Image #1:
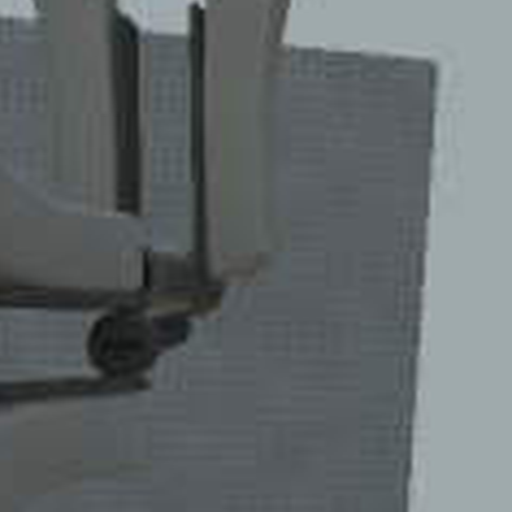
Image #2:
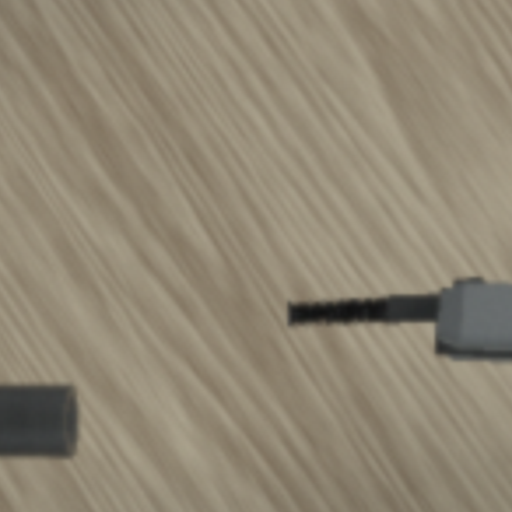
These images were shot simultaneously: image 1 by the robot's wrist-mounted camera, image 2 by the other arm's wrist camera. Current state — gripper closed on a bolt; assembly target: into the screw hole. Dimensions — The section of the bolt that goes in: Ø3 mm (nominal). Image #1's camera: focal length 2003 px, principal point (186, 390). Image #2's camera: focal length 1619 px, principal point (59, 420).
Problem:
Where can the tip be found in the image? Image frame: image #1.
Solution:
(176, 327)

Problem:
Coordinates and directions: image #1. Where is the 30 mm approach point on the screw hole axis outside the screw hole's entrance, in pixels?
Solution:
(25, 267)

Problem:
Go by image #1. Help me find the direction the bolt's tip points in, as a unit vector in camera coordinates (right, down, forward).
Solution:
[0.23, -0.11, 0.97]

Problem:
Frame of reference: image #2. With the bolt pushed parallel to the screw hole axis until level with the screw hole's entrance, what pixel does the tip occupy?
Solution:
(83, 316)

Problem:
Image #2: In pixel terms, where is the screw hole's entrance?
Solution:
(72, 421)

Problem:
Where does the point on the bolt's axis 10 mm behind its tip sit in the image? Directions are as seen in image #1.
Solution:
(149, 336)

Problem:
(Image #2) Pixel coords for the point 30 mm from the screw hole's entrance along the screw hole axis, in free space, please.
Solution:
(371, 422)

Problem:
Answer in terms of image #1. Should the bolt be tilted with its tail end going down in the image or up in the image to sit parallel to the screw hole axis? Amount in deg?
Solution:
5 degrees up

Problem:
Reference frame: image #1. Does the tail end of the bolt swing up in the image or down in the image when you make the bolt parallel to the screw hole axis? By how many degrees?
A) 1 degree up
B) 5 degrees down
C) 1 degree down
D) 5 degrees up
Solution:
D

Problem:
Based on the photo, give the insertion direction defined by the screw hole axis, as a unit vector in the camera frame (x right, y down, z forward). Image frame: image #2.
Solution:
[-0.98, 0.00, 0.20]

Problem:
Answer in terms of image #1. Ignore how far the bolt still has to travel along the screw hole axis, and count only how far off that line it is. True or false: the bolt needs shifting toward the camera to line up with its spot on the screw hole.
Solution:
False

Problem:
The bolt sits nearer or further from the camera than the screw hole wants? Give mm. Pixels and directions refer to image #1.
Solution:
Nearer, 12 mm.

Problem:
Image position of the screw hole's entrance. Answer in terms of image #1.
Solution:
(130, 277)

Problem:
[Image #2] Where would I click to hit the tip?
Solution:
(288, 314)

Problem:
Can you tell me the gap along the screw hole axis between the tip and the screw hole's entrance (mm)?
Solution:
21

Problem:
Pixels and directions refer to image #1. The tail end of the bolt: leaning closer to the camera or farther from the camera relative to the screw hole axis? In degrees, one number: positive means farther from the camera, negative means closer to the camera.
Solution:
-3

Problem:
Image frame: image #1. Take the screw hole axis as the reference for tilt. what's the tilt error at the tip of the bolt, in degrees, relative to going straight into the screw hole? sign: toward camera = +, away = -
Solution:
-3°

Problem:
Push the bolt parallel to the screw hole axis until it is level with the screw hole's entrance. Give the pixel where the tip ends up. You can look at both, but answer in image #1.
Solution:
(237, 328)

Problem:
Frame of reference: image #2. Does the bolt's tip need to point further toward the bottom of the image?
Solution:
No
